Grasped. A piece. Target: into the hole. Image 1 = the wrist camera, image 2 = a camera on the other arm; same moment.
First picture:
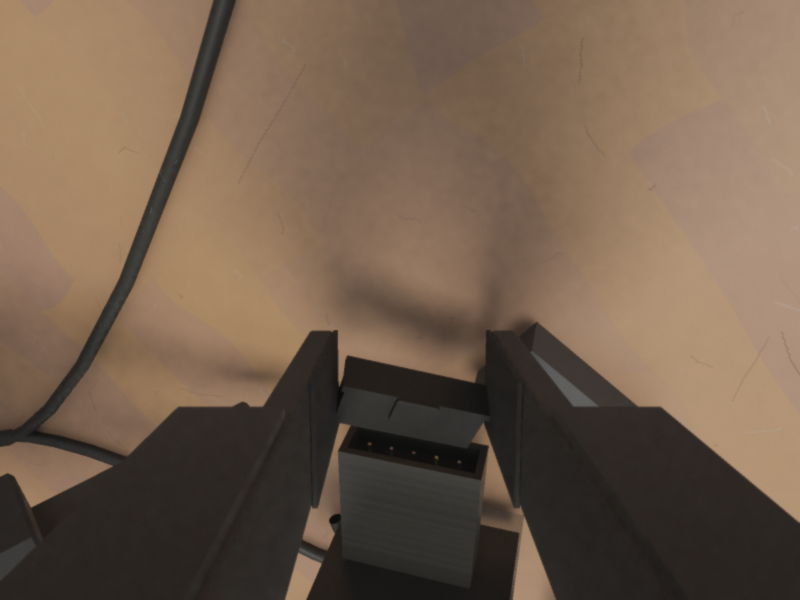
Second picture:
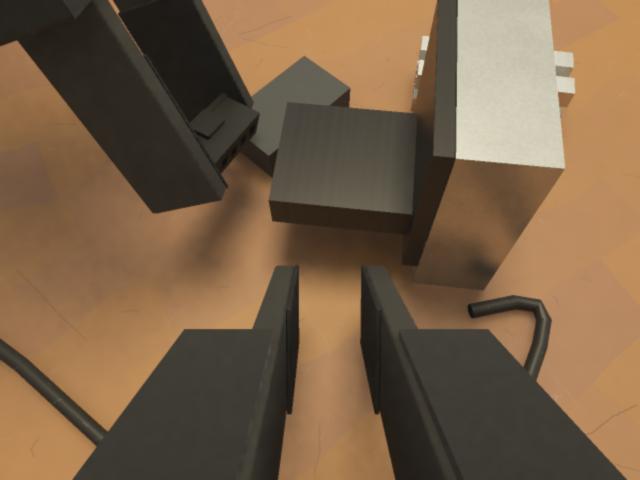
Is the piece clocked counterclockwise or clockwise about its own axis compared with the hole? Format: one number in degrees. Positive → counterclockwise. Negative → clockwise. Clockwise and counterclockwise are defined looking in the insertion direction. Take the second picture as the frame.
+15.1

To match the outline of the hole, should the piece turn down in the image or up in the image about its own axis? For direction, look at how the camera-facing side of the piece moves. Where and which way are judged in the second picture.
Down

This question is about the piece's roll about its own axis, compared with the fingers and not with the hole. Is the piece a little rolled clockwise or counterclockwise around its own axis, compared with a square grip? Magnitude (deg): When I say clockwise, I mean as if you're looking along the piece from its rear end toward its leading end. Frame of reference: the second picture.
Clockwise, 2.0 degrees

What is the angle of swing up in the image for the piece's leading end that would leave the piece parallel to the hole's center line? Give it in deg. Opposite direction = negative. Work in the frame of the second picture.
+20.0

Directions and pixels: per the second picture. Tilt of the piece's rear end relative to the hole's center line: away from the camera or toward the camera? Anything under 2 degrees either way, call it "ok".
Away

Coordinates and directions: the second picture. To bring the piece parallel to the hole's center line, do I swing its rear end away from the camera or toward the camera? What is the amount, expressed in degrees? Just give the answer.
Toward, 3.8 degrees

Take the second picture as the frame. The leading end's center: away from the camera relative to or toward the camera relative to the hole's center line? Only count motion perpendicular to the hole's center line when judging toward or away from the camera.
Toward
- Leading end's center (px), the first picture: (401, 421)
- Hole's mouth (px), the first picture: (413, 448)
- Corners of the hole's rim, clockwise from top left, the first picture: (357, 425), (480, 449), (474, 473), (347, 447)
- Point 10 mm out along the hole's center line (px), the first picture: (414, 418)
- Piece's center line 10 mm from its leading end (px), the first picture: (413, 396)
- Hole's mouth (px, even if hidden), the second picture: (279, 160)
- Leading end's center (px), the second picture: (234, 151)
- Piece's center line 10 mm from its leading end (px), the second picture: (205, 137)
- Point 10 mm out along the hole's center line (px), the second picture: (248, 157)
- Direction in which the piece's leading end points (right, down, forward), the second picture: [0.89, 0.44, -0.07]
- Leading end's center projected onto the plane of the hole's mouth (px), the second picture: (277, 155)
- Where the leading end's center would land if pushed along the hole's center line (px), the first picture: (400, 462)

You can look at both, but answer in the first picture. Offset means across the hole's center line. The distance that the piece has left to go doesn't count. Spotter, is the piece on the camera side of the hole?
Yes

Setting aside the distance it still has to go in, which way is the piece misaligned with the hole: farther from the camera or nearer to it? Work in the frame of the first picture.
Nearer
